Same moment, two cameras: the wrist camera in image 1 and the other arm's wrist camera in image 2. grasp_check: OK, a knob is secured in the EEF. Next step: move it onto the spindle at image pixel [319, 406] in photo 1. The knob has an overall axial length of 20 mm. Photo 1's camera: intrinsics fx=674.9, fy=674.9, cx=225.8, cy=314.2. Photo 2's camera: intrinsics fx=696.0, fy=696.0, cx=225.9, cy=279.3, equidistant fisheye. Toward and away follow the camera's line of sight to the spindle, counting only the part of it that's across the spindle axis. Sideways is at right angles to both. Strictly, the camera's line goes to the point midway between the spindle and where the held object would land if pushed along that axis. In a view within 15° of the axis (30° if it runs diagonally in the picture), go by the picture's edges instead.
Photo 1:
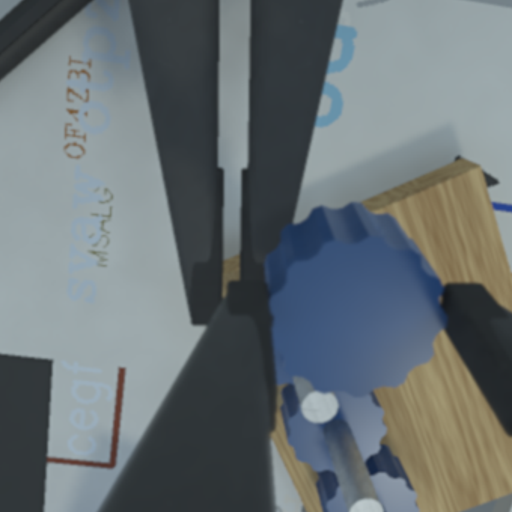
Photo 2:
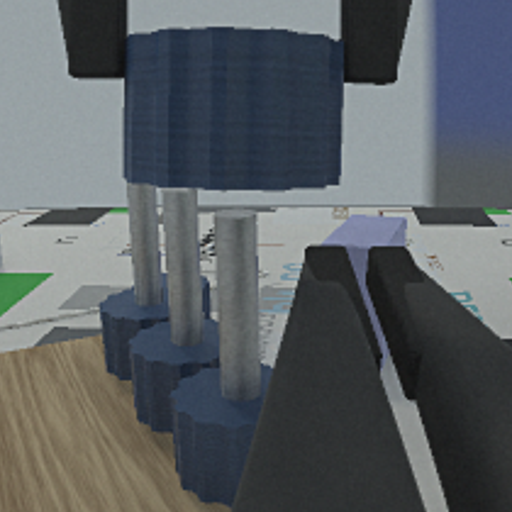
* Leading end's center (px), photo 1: (340, 277)
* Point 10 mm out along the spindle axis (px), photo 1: (327, 428)
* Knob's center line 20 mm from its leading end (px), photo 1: (356, 320)
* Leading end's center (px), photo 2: (231, 179)
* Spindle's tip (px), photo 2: (235, 213)
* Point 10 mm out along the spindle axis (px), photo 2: (233, 164)
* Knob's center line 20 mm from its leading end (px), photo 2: (234, 43)
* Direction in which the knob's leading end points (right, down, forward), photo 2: [-0.02, 0.97, 0.24]
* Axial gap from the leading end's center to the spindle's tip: 13.2 mm
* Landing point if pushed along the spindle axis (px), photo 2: (234, 265)
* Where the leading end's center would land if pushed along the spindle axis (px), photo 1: (329, 258)
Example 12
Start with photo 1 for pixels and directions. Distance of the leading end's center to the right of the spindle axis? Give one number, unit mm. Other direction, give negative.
15.6
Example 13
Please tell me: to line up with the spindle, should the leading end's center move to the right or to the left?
Left
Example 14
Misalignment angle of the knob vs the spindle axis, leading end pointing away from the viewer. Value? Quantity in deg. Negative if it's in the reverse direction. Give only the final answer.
-2
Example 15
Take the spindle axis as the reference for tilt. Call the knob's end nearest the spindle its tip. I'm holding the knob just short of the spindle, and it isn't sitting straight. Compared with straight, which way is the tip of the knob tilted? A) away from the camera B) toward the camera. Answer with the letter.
B
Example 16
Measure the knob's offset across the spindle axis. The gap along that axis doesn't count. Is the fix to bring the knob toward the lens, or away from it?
Away from the lens, 33.9 mm.
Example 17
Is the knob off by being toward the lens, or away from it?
Toward the lens, 33.9 mm.
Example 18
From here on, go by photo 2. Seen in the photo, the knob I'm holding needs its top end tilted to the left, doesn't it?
Yes
